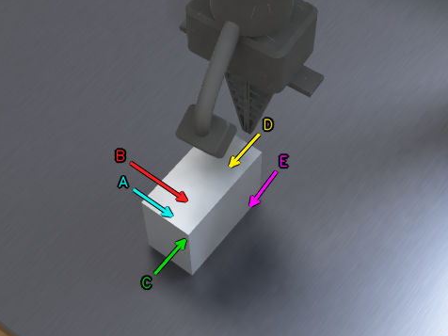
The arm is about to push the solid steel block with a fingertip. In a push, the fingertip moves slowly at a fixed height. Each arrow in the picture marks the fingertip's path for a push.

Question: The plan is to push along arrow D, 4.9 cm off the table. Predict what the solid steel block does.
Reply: It slides along with almost no turn.
